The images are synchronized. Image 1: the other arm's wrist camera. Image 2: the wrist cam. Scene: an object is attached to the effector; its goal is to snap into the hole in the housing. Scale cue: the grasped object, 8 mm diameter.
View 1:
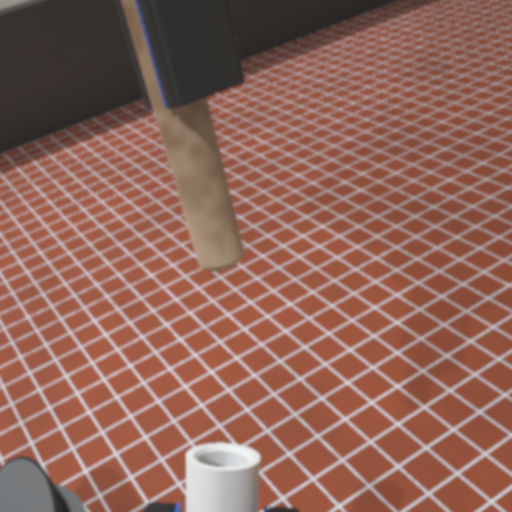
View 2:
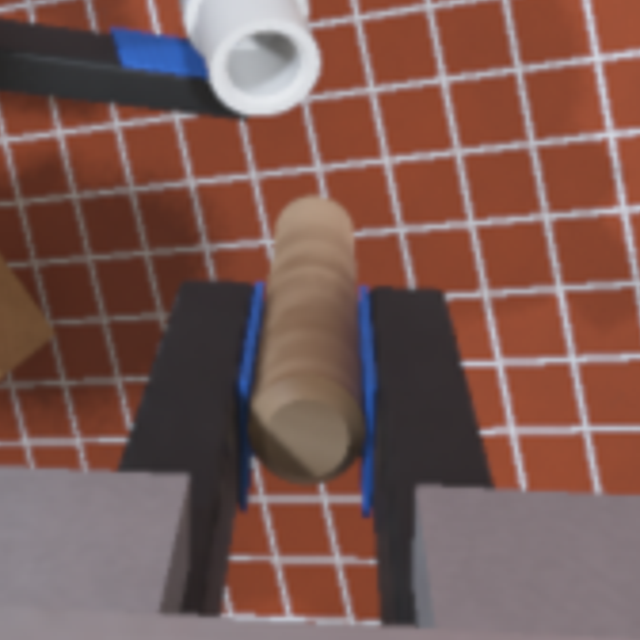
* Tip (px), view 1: [223, 264]
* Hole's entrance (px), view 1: [222, 455]
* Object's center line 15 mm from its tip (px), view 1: [198, 173]
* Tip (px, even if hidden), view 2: [314, 230]
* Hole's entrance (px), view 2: [265, 68]
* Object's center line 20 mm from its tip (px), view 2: [311, 297]
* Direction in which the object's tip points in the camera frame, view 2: [0.07, -0.16, 0.99]
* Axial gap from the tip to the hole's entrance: 35.4 mm
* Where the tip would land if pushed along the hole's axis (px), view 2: [257, 62]
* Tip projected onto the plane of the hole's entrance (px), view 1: [219, 458]
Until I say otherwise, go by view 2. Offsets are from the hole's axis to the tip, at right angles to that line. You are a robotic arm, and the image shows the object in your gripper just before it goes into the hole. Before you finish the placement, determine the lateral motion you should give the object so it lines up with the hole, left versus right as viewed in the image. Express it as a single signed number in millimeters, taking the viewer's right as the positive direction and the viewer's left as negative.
+0.7 mm
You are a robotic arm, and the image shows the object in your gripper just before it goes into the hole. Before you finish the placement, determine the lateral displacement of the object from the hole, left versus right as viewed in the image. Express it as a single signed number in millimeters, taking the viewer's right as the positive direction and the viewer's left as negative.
-0.7 mm
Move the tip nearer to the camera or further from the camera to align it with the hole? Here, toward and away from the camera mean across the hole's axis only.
Further
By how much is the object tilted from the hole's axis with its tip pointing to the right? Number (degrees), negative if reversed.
6
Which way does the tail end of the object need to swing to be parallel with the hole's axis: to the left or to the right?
Right
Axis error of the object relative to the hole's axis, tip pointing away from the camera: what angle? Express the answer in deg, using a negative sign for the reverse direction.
23
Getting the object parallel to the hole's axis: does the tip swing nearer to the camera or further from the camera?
Nearer
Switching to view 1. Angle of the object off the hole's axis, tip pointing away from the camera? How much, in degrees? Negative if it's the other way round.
19
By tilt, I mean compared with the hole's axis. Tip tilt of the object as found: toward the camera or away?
As found, the tip is tilted 19° away from the camera.
